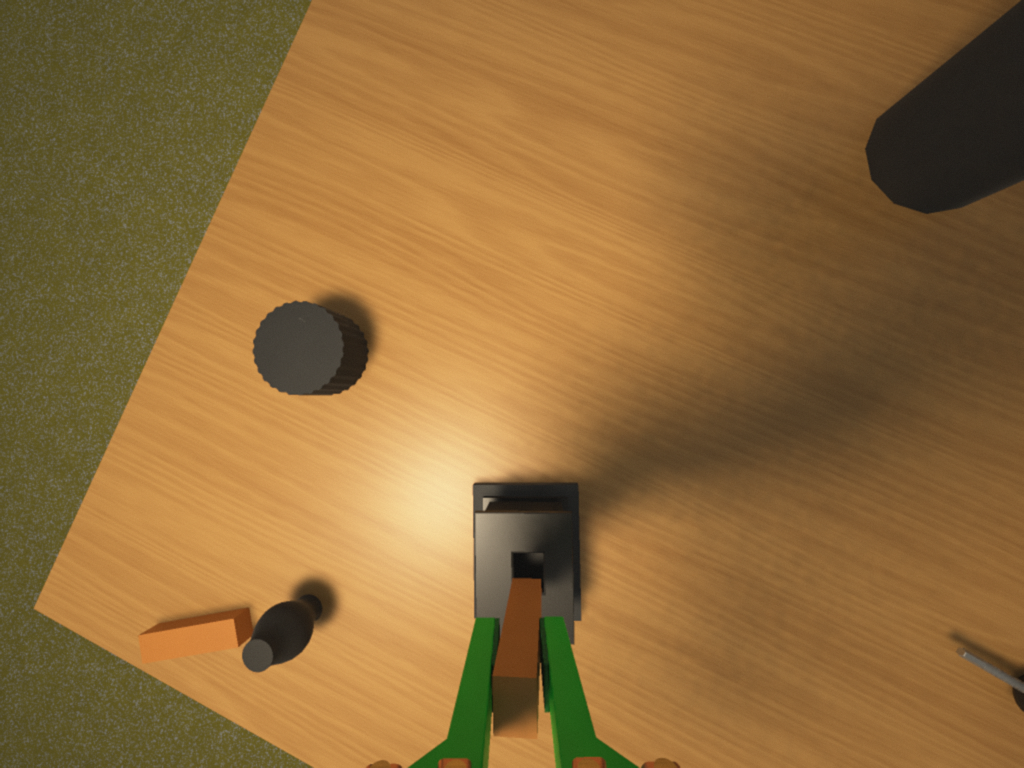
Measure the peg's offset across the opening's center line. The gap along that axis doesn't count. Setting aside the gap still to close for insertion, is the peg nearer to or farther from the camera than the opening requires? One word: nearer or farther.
farther
